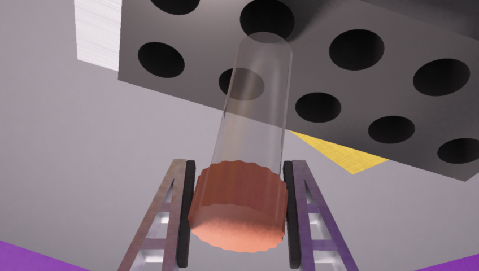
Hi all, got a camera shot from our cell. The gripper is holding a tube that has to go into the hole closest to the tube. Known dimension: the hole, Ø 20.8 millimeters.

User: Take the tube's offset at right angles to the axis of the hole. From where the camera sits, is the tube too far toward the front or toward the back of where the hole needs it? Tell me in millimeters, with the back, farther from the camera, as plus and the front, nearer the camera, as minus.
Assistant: +4.6 mm
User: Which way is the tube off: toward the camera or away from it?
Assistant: Away from the camera, 4.6 mm.
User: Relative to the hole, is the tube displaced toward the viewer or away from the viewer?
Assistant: Away from the viewer
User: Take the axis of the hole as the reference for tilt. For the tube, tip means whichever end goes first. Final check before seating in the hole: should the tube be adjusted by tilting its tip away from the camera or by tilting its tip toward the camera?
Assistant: It should be adjusted by tilting its tip 3° toward the camera.
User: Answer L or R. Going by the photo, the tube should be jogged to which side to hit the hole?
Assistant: L
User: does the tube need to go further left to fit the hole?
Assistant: yes
